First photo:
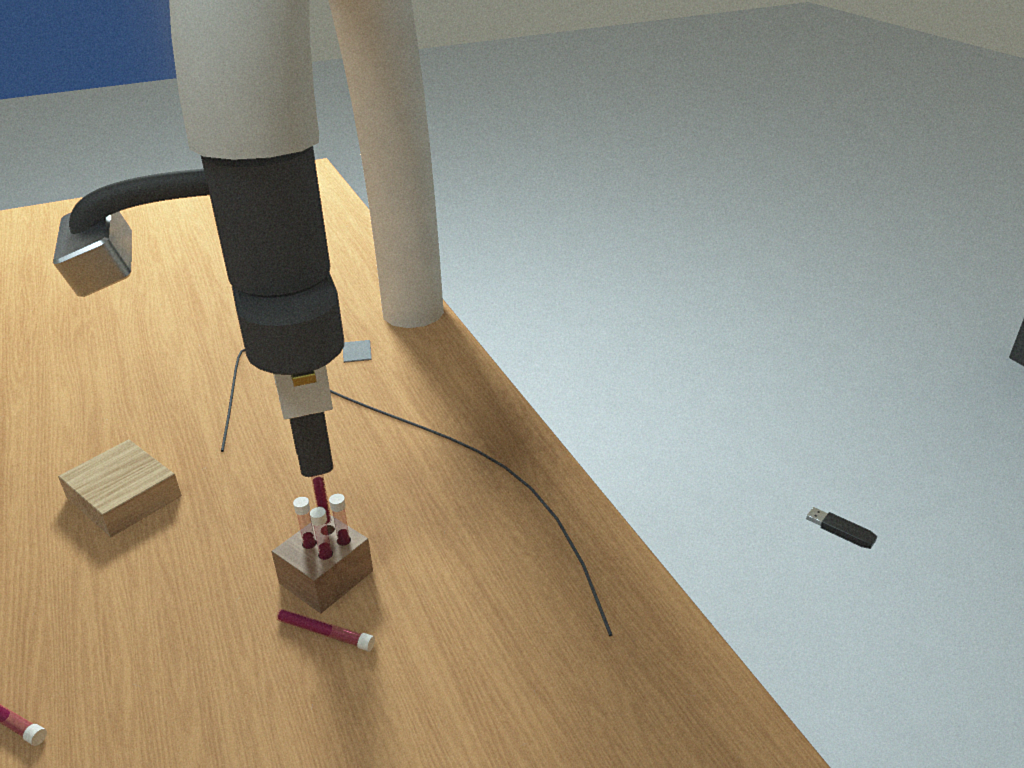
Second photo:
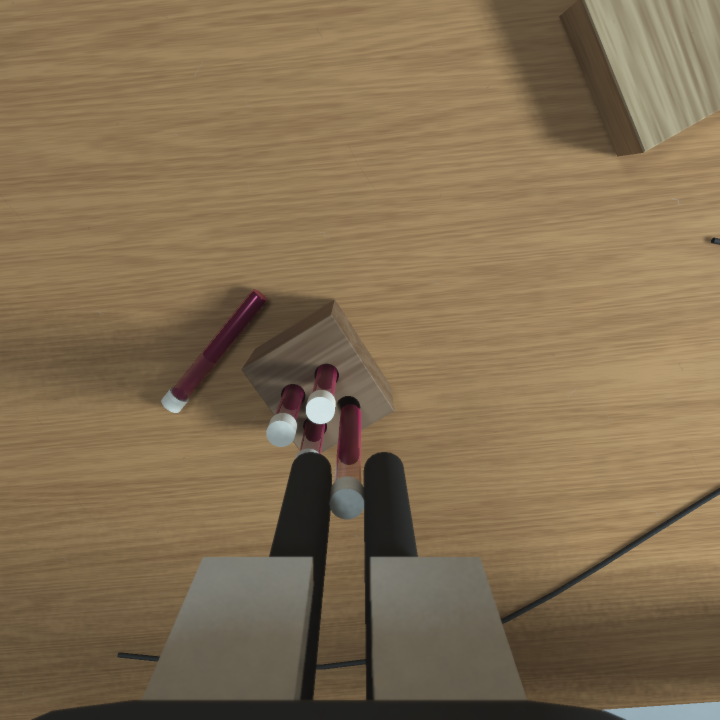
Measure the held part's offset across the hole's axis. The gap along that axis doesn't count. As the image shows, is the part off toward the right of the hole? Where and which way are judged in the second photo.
Yes
